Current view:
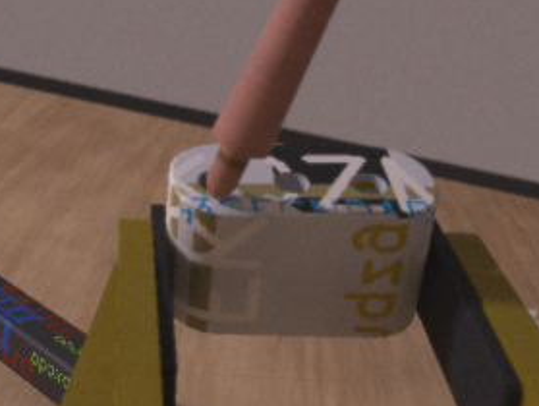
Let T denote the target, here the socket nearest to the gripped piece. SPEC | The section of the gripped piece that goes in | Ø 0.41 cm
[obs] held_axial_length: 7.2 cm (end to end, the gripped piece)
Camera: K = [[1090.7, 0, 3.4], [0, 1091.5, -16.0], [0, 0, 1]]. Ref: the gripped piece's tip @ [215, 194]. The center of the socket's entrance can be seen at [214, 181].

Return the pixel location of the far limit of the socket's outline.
[215, 170]
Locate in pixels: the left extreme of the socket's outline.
[197, 179]
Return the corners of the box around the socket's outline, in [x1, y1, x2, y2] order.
[197, 170, 232, 192]
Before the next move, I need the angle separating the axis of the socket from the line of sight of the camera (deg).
53.0
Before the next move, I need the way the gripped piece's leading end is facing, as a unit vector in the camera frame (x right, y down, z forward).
[-0.31, 0.87, 0.39]
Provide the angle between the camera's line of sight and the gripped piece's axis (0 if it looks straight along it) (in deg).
61.2
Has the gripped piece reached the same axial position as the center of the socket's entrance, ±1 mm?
Yes
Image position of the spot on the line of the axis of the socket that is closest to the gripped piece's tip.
[215, 178]
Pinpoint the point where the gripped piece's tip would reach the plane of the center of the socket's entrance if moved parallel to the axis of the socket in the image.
[214, 197]
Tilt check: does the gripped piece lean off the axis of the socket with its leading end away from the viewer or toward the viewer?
Toward
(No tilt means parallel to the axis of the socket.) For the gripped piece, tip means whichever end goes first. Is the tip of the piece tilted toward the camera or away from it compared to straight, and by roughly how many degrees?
Toward the camera, 7.2°
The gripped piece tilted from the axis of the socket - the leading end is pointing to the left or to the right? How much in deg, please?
17.8° left
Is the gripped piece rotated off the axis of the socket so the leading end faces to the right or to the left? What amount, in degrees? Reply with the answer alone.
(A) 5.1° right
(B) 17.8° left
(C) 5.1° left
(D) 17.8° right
B
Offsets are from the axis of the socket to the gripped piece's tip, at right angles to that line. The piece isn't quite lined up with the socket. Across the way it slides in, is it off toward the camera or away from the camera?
toward
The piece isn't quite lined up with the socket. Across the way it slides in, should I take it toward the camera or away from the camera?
away
